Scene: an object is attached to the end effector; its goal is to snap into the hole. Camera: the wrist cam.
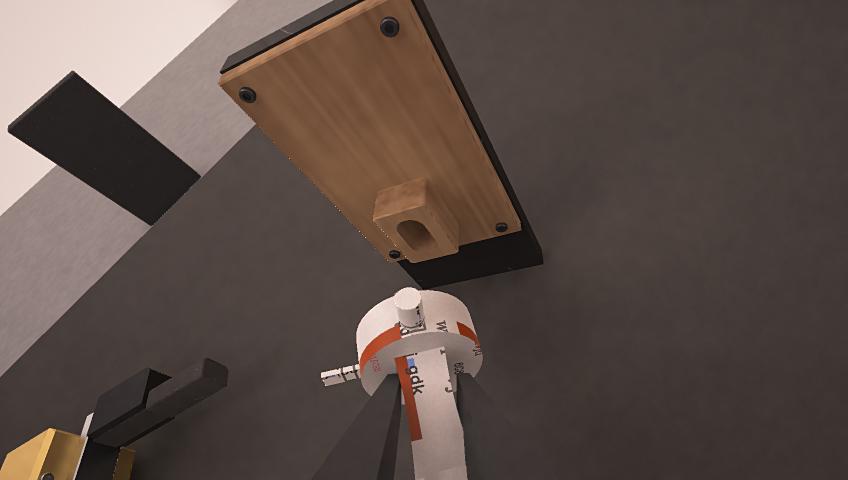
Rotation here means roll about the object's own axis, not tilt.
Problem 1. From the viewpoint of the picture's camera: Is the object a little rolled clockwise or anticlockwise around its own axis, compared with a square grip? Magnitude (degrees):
anticlockwise, 5 deg
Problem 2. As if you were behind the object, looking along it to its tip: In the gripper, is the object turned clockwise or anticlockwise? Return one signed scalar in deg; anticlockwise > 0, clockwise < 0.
5
